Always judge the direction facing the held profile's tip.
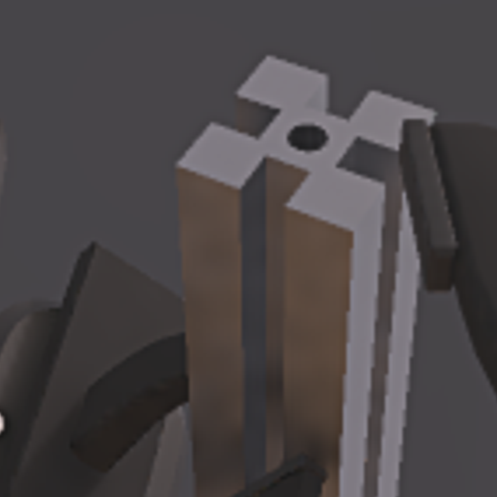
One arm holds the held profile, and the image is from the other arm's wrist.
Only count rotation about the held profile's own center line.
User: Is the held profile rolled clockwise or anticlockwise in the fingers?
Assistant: Clockwise
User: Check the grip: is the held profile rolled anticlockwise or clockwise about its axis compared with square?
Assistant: Clockwise
